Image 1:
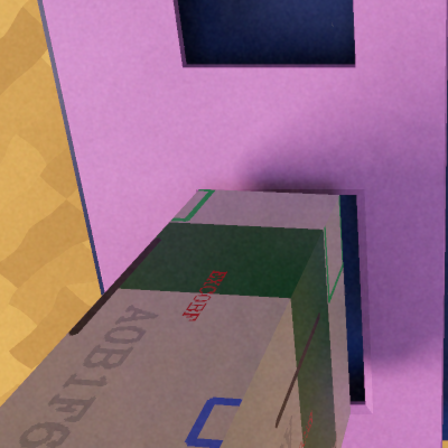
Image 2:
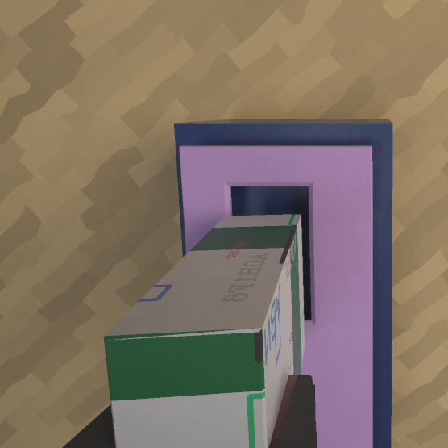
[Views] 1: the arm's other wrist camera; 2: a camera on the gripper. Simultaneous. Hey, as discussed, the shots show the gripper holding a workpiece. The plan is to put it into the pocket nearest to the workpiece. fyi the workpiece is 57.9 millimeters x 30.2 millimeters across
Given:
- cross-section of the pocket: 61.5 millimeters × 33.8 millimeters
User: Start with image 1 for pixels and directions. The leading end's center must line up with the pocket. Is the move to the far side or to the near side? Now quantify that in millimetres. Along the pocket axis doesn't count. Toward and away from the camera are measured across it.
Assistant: Far side, 7 mm

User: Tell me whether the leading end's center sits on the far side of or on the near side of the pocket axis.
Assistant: Near side

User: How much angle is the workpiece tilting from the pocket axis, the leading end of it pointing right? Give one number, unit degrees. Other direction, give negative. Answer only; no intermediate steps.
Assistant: 5

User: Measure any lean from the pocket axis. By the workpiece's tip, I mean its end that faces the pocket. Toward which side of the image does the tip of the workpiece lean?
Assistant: Right

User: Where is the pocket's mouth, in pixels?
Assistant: (291, 310)

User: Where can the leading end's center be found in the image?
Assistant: (280, 306)

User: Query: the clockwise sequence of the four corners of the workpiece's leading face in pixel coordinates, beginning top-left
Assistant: (203, 190), (337, 196), (348, 408), (231, 400)

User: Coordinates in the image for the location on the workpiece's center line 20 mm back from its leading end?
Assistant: (251, 364)

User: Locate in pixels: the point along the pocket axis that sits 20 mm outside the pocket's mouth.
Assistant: (274, 366)

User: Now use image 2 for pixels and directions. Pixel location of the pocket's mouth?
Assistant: (270, 256)

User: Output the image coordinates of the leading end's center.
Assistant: (266, 281)

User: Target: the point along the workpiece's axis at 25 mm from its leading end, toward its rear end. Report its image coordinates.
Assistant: (253, 314)

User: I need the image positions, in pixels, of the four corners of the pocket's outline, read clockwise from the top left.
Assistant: (228, 187), (307, 187), (310, 322), (235, 322)

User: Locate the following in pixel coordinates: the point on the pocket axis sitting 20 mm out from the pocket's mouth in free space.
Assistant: (256, 275)

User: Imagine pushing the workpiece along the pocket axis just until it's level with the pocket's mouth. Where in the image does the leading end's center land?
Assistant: (272, 273)

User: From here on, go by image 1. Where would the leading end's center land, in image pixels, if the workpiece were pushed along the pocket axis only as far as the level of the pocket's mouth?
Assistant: (287, 283)

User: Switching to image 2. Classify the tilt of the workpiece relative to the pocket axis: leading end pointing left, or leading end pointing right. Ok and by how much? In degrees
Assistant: Left, 5°

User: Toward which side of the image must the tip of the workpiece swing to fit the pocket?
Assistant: Right
